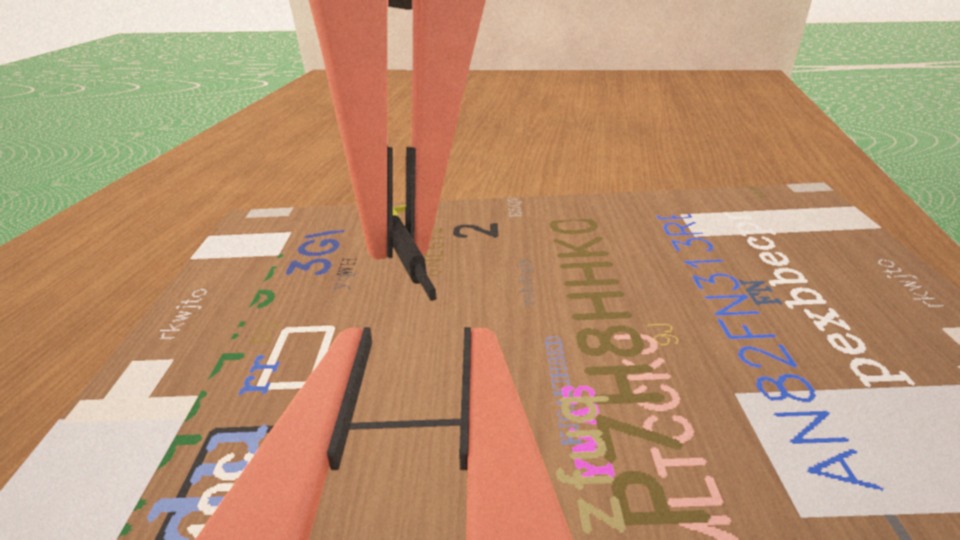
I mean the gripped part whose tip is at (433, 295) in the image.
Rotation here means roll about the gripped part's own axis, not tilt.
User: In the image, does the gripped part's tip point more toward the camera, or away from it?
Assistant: toward
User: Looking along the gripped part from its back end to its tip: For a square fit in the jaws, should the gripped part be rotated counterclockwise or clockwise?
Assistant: counterclockwise
